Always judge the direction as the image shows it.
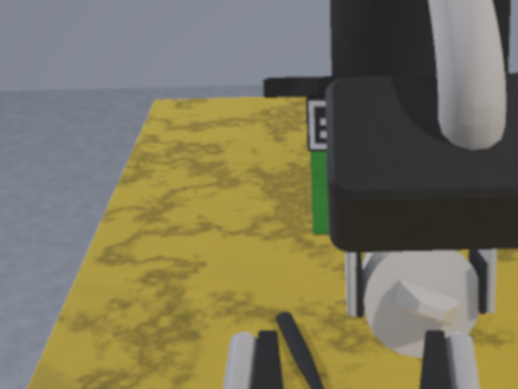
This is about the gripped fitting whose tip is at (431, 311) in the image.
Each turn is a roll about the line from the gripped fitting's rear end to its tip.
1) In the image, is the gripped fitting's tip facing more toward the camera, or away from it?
Toward
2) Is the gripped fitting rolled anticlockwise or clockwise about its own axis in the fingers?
Clockwise
